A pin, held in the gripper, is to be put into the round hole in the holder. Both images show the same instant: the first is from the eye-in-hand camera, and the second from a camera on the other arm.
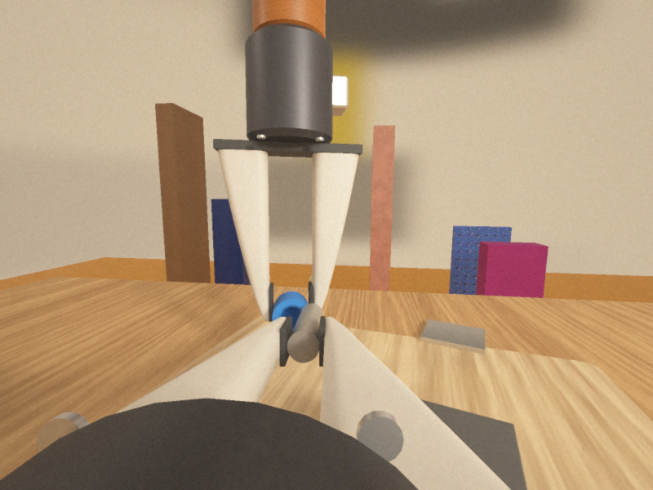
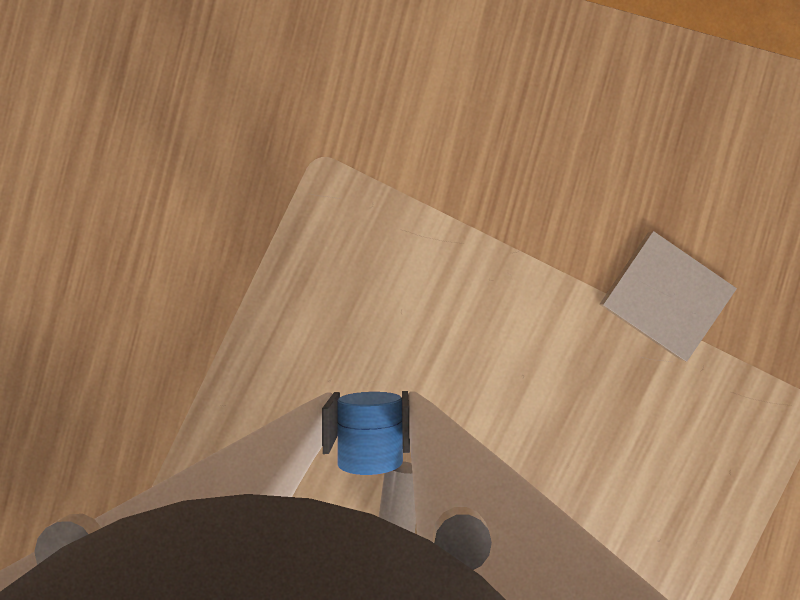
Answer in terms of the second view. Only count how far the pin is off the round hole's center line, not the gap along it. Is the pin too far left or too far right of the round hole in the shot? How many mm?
Right, 13 mm

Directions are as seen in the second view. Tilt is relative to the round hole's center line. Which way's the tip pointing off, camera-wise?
Away from the camera.

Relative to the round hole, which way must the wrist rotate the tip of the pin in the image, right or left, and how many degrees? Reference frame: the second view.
Left, 8 degrees

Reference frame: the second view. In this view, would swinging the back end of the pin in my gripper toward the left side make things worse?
Yes

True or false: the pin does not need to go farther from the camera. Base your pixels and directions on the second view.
False

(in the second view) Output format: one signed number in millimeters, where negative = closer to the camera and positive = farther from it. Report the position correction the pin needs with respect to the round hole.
3

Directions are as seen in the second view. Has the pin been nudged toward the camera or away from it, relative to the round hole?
Toward it
